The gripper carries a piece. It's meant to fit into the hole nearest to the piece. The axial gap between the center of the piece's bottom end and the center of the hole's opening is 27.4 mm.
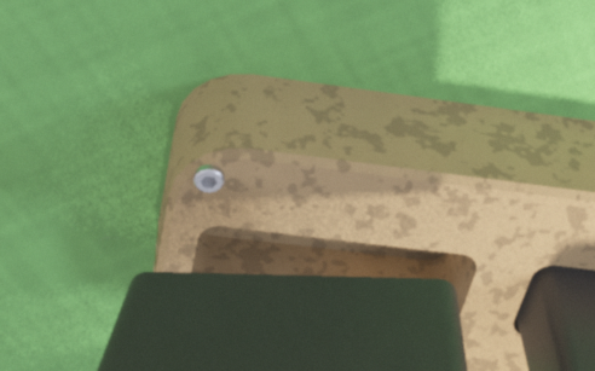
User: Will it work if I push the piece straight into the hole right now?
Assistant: Not yet. Tilt the piece's tail end 4° right and 17° to the far side, pivoting on its leading end. Roll it 11° clockwise, as seen from its tail end. Shift the piece 6.3 mm right and 19.4 mm to the far side. Then push it straight in.

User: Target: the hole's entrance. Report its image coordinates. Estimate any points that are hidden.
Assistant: (333, 278)

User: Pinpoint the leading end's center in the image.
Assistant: (292, 325)

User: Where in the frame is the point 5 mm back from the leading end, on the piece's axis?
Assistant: (290, 345)

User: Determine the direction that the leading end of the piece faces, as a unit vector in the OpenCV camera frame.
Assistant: [0.03, -0.27, 0.96]

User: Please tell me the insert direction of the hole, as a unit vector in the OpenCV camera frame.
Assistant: [-0.05, -0.54, 0.84]

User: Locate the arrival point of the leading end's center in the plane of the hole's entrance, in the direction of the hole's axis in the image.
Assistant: (289, 191)
